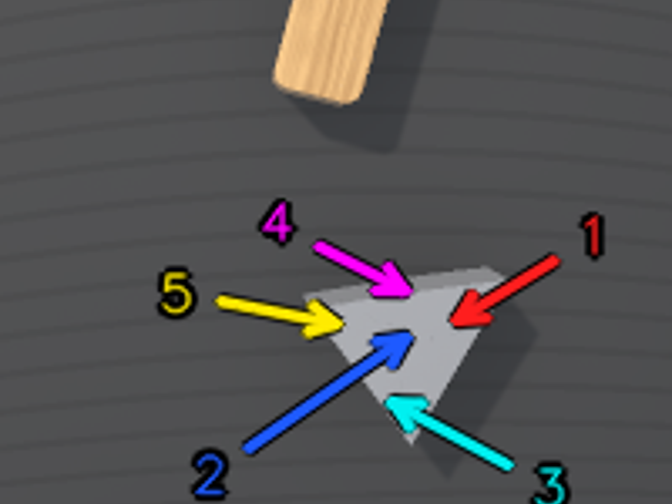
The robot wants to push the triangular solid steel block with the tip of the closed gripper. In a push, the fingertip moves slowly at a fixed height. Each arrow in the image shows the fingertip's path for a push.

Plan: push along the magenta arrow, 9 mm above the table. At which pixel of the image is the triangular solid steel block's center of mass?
[403, 335]

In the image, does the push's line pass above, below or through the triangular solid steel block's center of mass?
Above it

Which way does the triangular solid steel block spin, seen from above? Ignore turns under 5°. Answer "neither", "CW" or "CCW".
CW
